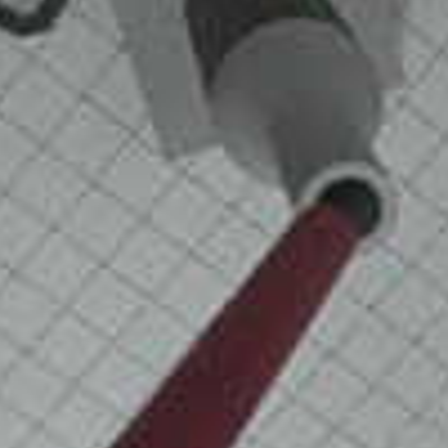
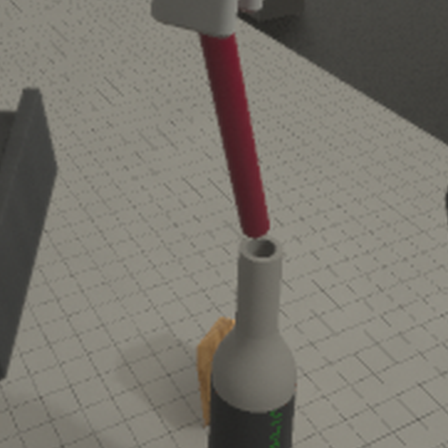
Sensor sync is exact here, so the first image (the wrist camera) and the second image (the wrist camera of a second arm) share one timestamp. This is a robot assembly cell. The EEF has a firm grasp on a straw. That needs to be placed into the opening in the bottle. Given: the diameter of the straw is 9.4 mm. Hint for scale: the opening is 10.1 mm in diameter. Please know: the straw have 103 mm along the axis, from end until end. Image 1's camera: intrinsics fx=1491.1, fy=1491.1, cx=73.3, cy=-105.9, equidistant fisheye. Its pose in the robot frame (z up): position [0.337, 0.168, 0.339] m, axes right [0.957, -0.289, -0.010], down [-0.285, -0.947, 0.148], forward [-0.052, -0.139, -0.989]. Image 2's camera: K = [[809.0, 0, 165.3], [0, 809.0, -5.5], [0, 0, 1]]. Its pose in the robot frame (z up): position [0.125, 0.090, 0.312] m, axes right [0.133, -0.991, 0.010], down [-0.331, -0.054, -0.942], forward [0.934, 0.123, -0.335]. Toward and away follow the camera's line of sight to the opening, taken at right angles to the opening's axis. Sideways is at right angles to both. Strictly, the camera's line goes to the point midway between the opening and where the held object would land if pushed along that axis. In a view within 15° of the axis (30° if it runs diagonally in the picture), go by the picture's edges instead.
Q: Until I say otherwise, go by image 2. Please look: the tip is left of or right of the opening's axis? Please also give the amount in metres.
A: Left, 0.0023 m
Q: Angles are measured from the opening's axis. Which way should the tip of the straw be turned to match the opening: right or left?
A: Left
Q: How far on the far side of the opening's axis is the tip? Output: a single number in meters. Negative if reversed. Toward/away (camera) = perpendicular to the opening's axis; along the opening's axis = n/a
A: -0.0050
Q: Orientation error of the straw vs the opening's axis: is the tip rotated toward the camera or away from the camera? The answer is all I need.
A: Away
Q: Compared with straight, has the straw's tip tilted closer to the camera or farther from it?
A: Farther from the camera.
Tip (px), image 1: (322, 237)
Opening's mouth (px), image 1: (347, 211)
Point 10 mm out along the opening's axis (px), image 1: (360, 237)
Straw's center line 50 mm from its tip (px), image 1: (220, 382)
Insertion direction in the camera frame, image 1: [0.01, -0.15, 0.99]
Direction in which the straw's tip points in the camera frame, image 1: [0.36, -0.08, 0.93]
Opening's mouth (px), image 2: (261, 247)
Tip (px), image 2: (255, 225)
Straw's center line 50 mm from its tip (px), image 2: (233, 117)
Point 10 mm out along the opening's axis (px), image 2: (262, 222)
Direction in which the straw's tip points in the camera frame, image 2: [0.19, 0.78, 0.59]
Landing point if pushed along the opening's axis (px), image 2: (253, 256)
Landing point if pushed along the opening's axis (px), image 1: (310, 206)
